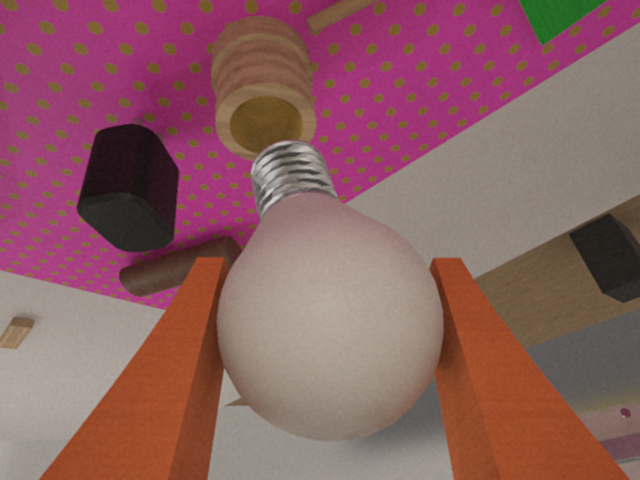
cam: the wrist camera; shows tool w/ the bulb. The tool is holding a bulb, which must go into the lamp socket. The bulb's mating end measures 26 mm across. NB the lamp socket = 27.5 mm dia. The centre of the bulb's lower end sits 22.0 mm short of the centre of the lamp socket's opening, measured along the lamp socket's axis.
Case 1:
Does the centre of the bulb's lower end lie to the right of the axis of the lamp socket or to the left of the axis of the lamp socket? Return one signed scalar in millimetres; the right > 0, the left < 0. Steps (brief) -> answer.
Leading end at [287, 168], lamp socket at [267, 127]
Gap along the axis ≈ 22.0 mm
Pushed straight in, it lands at [282, 125]
Its miss has a component of 15.4 px to the right
Scale that way ≈ 2.7 px/mm
Offset = 15.4 / 2.7 = 5.7 mm
Answer: 5.7
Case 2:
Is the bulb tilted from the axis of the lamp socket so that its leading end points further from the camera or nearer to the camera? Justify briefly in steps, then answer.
If it were straight, the bulb would be seen about 46° from end-on
It's seen about 41° from end-on
Its back end leans 46 - 41 = 5° nearer to the camera, so its leading end points further from the camera
Answer: further
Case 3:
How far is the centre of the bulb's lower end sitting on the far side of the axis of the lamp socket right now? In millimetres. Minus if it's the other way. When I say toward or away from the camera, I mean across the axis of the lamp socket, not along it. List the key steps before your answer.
Leading end at [287, 168], lamp socket at [267, 127]
Gap along the axis ≈ 22.0 mm
Pushed straight in, it lands at [282, 125]
Its miss has a component of 0.9 px nearer to the camera
Scale that way ≈ 2.13 px/mm
Offset = 0.9 / 2.13 = 0.4 mm
Answer: -0.4
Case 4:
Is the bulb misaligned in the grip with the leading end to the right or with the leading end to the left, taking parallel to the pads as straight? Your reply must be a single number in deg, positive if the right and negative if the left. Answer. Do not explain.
-13
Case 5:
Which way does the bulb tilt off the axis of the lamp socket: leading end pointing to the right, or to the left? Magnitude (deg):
6° left
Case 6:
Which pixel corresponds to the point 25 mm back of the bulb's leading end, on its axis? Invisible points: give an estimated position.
[302, 222]
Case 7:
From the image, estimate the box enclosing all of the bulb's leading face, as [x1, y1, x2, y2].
[253, 140, 320, 193]
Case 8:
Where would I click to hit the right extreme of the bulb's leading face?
[320, 163]
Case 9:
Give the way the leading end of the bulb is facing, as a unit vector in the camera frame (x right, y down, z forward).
[-0.23, -0.76, 0.61]
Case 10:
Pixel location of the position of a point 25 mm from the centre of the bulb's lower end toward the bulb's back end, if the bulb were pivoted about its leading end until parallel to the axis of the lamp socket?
[294, 228]
